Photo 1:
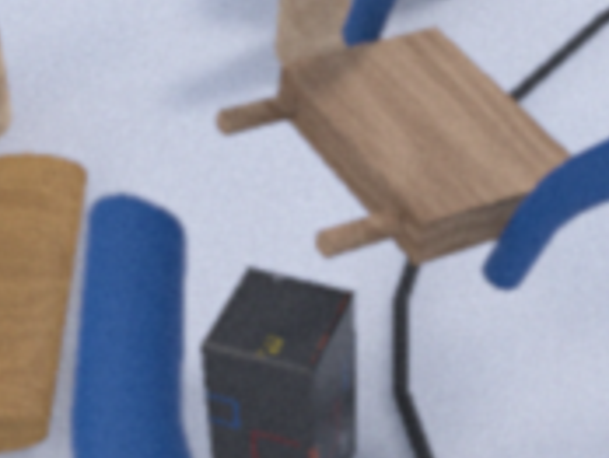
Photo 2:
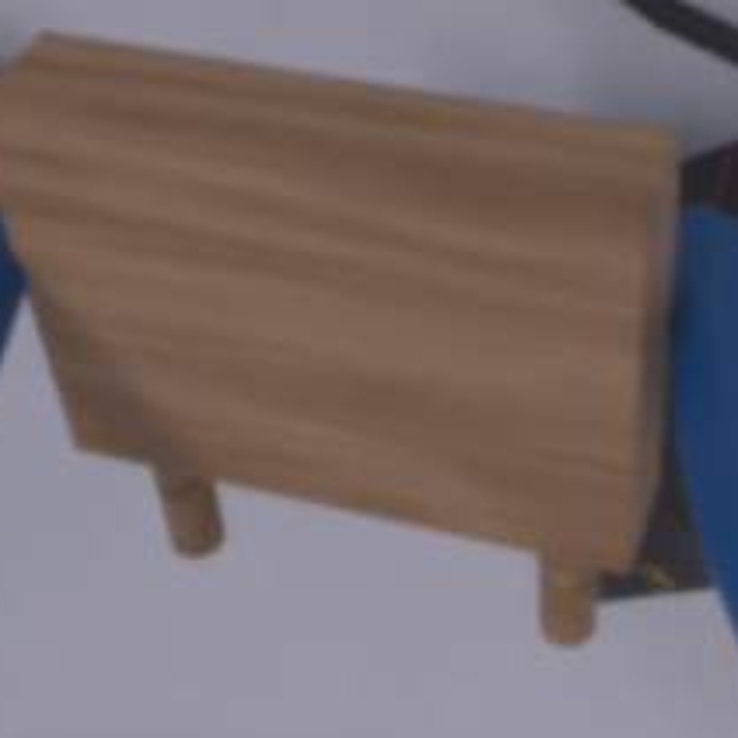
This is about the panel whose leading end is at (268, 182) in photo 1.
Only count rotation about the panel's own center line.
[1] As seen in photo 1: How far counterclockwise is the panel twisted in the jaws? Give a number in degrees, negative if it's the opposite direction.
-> 16.4
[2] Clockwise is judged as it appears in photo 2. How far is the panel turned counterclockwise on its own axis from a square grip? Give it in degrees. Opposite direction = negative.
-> -16.4
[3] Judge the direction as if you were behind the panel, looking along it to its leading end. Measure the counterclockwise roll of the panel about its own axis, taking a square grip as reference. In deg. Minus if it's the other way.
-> -16.4
